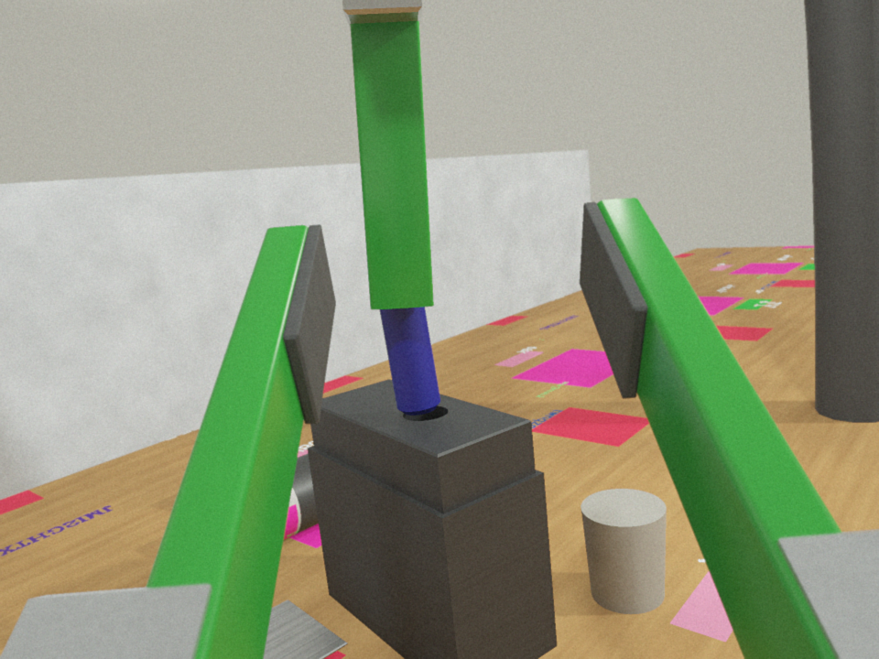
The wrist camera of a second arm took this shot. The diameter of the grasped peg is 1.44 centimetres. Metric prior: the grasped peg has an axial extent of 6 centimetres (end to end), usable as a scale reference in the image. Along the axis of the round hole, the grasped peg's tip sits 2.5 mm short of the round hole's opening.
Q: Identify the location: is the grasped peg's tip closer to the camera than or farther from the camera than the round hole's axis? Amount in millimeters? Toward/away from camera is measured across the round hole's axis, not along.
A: 3.6 mm closer

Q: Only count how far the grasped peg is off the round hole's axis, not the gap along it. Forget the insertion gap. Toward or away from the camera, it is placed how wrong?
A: Too much toward the camera

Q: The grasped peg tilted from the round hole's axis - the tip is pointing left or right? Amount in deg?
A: 3.3° right
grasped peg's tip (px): [419, 409]
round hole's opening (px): [425, 413]
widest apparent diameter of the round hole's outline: 46 px
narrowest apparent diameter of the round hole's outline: 14 px
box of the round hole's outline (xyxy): [402, 405, 448, 421]
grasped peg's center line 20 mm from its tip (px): [409, 351]
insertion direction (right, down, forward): [0.10, 0.97, 0.20]
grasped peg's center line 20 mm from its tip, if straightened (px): [413, 350]
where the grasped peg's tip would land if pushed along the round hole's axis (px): [420, 417]
